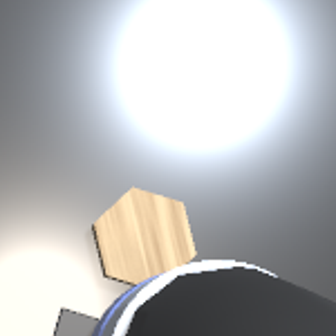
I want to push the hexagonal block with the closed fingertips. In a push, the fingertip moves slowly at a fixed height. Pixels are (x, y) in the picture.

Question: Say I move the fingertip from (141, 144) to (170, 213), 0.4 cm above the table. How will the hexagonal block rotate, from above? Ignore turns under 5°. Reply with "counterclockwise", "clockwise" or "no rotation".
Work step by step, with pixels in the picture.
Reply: In the picture, it goes mostly down.
The center of mass is at (143, 240).
The push's line passes right of the center of mass.
Pushing down, right of the center of mass, turns it clockwise.
Answer: clockwise
